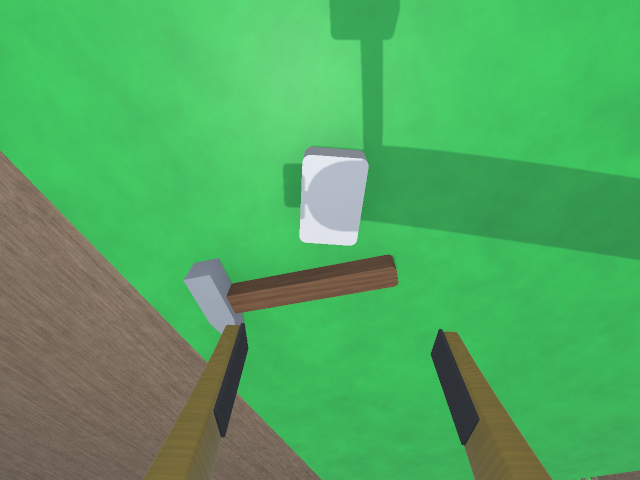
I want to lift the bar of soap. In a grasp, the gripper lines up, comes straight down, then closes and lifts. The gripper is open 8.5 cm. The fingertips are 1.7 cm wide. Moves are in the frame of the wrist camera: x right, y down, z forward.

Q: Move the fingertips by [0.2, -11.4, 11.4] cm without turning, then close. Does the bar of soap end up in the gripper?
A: Yes.
